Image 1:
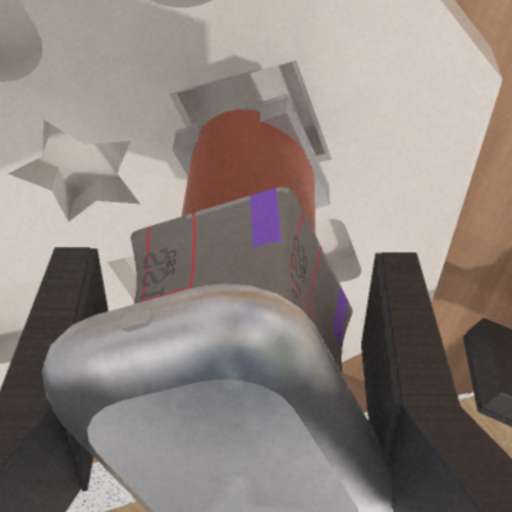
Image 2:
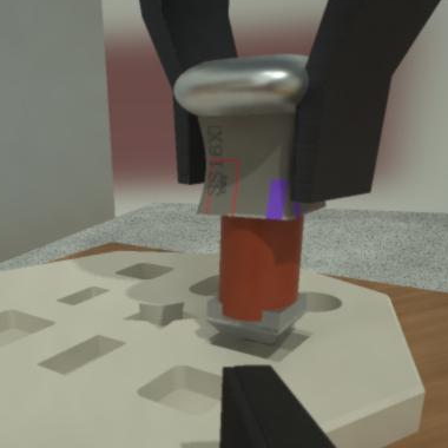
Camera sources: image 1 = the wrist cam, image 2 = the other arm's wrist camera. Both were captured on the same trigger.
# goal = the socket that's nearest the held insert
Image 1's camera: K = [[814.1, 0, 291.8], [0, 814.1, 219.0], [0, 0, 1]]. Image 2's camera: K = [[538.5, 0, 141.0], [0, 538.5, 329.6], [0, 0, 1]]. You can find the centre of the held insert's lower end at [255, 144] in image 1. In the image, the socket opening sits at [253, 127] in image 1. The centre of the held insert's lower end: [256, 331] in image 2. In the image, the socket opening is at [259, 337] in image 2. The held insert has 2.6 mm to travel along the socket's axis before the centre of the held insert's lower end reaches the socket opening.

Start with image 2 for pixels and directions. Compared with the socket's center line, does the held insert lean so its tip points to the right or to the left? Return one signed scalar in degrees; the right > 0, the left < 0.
-1
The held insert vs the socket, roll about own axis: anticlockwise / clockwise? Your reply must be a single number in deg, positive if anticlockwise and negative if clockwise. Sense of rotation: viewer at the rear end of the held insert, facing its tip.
+4
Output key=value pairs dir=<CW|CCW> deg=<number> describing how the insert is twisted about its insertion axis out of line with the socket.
dir=CCW deg=4
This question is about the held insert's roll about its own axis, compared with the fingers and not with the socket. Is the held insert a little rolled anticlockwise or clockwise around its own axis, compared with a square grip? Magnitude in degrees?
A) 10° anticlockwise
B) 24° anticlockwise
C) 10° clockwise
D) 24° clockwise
B
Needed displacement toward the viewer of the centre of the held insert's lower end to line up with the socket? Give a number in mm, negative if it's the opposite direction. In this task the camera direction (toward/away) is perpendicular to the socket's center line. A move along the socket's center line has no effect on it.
-1.6
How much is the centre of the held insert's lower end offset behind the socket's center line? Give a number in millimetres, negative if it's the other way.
-1.6
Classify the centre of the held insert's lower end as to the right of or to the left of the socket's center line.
left
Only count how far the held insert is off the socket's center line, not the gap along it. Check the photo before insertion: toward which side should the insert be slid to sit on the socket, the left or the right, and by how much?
The right, 1.0 mm
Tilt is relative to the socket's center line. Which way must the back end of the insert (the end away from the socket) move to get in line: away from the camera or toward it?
Toward it
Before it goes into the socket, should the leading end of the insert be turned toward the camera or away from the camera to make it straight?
away
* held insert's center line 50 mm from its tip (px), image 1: [240, 352]
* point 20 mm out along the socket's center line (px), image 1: [251, 199]
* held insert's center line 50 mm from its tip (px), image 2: [265, 150]
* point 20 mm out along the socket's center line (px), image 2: [262, 272]
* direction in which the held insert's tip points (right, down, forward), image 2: [0.02, 0.94, 0.34]
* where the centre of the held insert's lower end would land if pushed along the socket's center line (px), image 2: [255, 339]
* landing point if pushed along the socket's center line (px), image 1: [255, 135]
